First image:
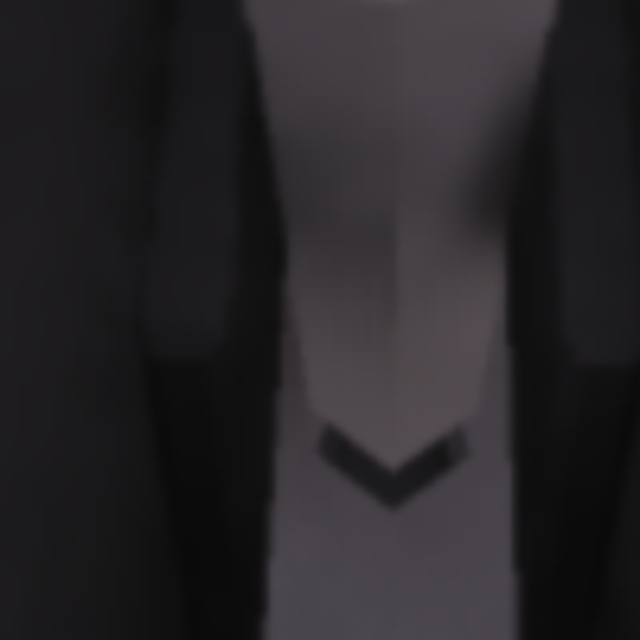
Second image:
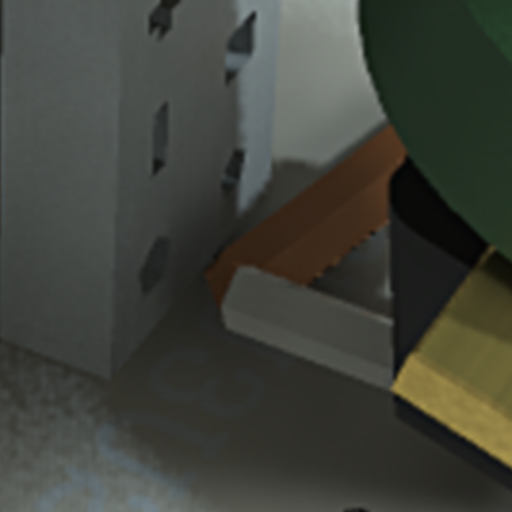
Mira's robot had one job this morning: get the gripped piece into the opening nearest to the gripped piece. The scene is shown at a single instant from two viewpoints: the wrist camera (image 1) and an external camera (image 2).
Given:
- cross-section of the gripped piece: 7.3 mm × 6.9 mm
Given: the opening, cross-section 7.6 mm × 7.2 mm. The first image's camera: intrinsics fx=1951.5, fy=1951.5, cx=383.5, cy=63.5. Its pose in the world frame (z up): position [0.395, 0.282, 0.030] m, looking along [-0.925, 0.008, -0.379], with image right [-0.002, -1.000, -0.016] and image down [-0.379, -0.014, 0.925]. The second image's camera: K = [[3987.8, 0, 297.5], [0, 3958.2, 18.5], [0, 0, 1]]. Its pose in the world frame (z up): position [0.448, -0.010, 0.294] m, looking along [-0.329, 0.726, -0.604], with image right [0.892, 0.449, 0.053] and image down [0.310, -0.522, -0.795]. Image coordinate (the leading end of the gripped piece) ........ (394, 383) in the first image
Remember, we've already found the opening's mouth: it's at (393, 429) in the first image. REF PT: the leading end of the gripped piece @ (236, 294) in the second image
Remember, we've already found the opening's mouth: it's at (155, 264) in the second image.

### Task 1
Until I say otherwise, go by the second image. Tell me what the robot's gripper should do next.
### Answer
It's lined up and straight, so guide it straight in.
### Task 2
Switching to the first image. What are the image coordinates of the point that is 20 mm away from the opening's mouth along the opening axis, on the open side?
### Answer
(395, 323)
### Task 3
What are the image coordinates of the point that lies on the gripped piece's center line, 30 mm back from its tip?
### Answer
(397, 145)
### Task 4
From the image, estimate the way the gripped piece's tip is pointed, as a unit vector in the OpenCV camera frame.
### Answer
[0.00, 0.39, 0.92]
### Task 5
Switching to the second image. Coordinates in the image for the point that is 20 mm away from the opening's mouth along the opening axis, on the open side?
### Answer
(320, 325)
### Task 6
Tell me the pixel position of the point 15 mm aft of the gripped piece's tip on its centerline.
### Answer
(361, 341)
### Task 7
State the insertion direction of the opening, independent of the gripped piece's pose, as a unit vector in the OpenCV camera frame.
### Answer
[-0.89, -0.31, 0.33]
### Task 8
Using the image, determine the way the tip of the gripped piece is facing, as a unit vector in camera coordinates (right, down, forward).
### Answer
[-0.89, -0.32, 0.32]
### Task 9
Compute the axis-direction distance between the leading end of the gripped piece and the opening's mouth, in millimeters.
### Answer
10 mm
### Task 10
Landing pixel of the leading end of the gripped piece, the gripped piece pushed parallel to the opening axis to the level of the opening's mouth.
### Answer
(155, 264)
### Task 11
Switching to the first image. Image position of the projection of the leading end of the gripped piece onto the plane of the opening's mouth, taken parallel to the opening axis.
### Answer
(393, 429)
